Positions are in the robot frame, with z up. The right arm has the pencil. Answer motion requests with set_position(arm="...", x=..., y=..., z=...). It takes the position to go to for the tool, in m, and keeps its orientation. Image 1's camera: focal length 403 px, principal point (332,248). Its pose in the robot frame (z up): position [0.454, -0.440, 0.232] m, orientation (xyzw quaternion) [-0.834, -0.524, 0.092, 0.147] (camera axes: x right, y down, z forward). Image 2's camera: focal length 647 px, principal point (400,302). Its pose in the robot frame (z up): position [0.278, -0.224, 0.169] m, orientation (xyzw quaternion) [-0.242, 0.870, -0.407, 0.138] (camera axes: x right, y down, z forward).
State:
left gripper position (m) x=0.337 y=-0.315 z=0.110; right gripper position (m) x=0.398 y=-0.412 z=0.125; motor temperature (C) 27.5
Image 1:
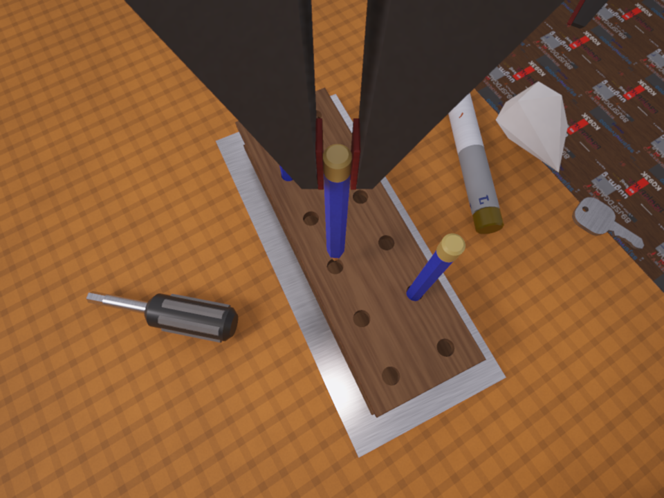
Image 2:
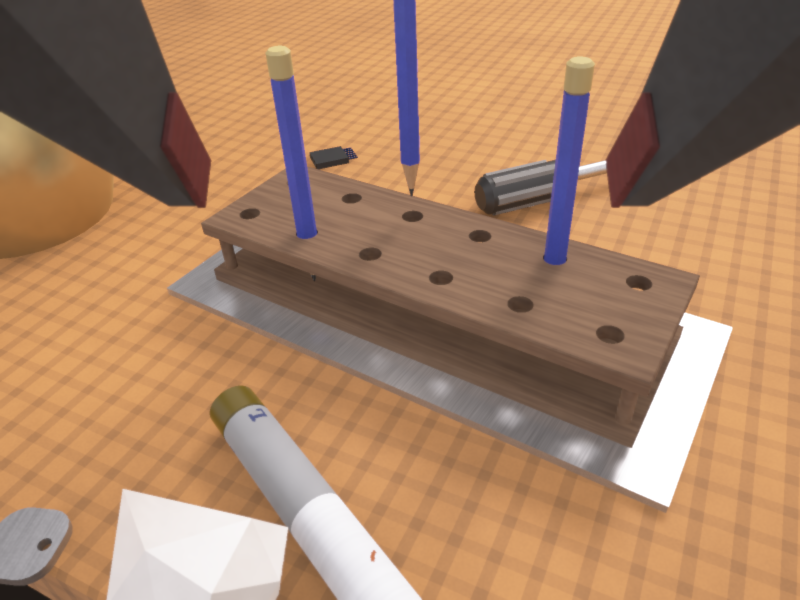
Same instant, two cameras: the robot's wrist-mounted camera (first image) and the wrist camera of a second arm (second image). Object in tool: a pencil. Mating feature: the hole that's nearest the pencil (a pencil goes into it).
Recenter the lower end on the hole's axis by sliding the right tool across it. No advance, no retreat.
set_position(arm="right", x=0.398, y=-0.412, z=0.125)
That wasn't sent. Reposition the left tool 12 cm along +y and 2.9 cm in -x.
set_position(arm="left", x=0.308, y=-0.195, z=0.110)
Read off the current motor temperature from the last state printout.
27.5 C
